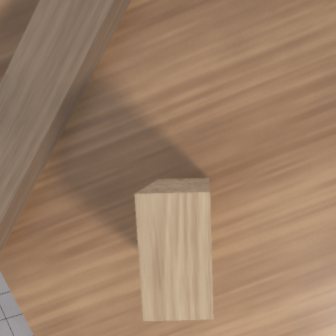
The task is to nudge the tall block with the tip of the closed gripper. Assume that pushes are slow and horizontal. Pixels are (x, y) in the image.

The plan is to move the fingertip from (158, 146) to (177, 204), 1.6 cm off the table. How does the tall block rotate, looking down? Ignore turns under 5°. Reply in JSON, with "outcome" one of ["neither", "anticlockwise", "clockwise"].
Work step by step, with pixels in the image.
In the image, it goes mostly down.
The center of mass is at (181, 238). Projected to the push's height, it's at (183, 229).
The push's line passes through the center of mass.
Pushing down, through the center of mass, slides it with almost no turn.
Answer: {"outcome": "neither"}
